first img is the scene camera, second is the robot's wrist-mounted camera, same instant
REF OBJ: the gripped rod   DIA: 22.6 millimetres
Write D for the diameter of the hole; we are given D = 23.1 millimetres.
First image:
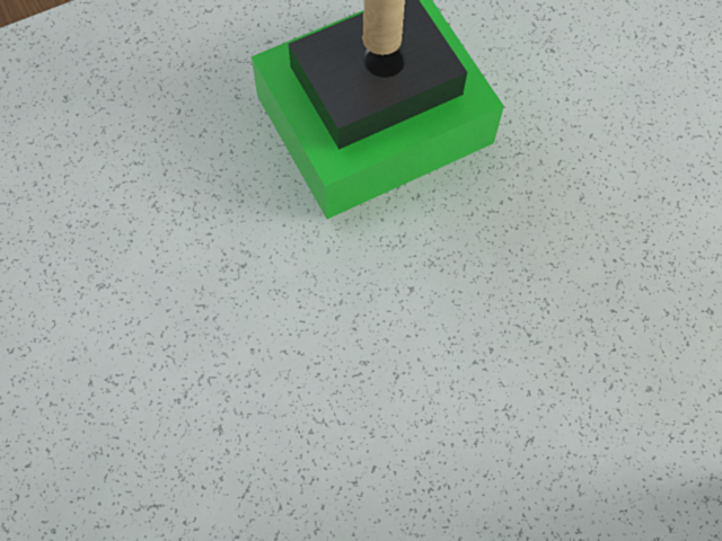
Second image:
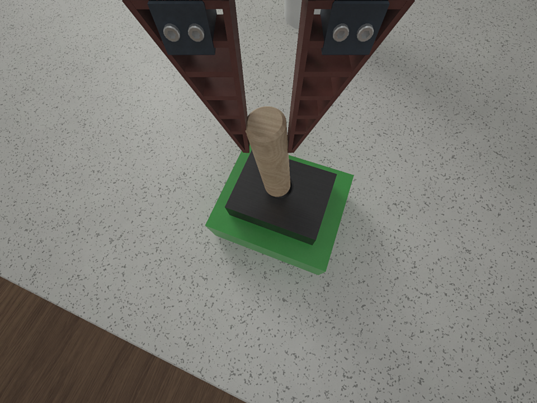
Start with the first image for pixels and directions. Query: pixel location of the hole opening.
(384, 59)
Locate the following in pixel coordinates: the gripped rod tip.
(381, 42)
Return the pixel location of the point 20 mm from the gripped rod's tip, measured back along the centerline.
(383, 17)
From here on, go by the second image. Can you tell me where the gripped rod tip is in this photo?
(277, 185)
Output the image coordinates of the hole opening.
(280, 186)
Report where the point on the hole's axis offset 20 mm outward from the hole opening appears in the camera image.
(280, 176)
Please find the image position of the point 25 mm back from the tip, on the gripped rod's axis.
(275, 173)
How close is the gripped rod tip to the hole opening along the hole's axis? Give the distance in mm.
11.1 mm
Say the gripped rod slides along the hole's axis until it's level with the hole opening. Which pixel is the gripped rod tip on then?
(277, 190)
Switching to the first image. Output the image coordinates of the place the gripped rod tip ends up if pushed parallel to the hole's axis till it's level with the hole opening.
(381, 53)
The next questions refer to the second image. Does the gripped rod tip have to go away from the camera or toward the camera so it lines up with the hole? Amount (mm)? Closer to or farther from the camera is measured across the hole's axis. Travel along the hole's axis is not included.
away, 4.3 mm
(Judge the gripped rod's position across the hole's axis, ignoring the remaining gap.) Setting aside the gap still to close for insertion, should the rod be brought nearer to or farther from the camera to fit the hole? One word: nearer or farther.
farther
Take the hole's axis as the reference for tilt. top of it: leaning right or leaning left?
left
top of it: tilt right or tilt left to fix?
right
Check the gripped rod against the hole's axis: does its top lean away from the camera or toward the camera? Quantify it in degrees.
toward, 3 degrees
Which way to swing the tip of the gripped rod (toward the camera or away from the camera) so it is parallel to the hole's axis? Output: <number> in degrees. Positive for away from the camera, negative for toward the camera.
-3
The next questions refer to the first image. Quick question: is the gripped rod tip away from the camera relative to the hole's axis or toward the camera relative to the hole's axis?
away
